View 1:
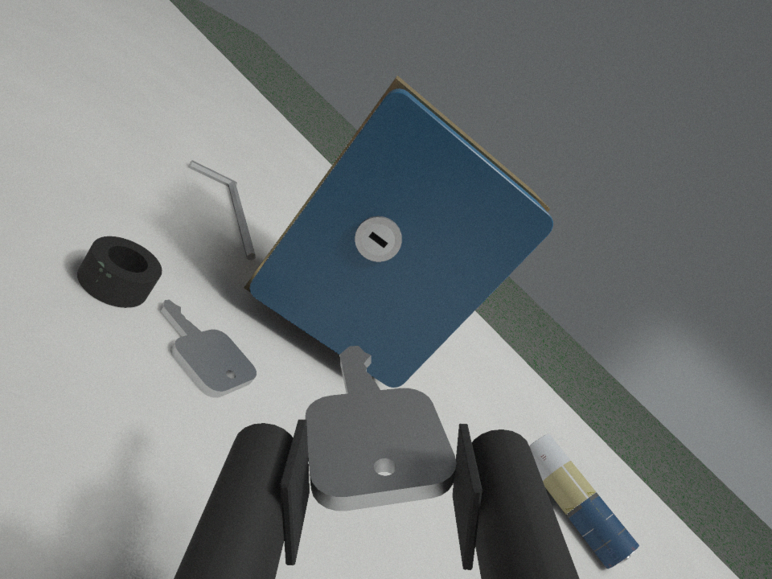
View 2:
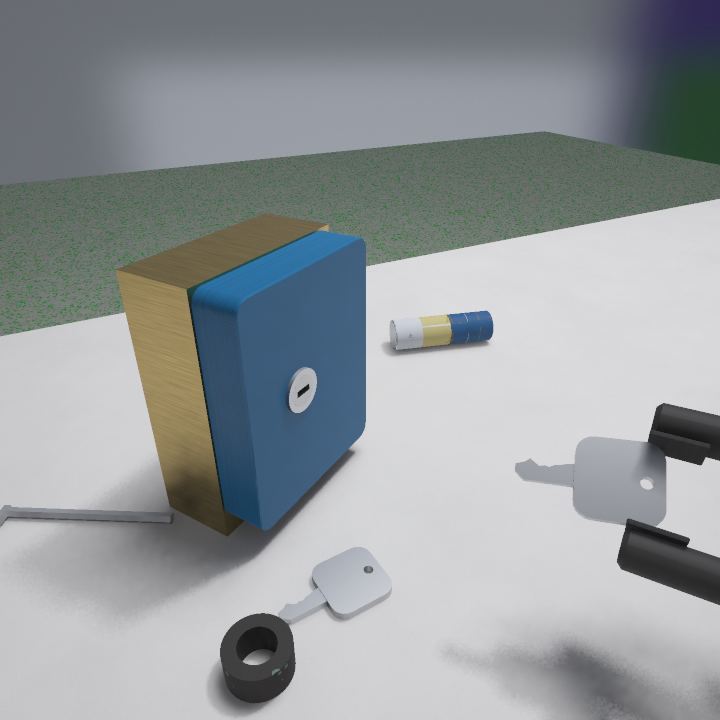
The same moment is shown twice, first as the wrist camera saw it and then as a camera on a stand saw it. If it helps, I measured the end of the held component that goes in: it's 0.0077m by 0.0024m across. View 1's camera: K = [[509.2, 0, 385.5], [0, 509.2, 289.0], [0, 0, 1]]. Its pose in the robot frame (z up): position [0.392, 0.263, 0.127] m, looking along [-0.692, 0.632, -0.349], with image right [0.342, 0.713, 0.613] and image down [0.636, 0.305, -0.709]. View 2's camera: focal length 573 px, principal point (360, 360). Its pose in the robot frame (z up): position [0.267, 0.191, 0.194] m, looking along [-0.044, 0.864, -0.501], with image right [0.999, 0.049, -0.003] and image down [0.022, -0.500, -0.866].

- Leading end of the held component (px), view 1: (353, 350)
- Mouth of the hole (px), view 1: (378, 239)
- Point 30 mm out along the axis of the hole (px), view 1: (373, 267)
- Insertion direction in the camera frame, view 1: [0.04, -0.41, 0.91]
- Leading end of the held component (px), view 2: (515, 467)
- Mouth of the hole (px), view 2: (303, 390)
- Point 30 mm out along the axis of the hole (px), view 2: (366, 412)
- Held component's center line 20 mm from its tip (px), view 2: (578, 475)
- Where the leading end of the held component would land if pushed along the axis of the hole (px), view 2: (300, 392)
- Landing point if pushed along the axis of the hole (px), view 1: (374, 235)
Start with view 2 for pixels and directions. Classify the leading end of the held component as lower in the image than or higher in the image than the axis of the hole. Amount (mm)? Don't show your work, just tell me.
1 mm lower
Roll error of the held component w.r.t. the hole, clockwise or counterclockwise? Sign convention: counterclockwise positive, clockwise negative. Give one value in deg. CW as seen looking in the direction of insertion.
36
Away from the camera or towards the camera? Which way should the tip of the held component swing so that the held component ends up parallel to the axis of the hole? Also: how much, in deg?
6 degrees away
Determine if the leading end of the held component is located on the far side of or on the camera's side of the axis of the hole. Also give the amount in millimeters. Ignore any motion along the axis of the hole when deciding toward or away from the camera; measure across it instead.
2 mm to the camera's side
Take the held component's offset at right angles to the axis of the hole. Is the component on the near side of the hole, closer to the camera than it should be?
Yes
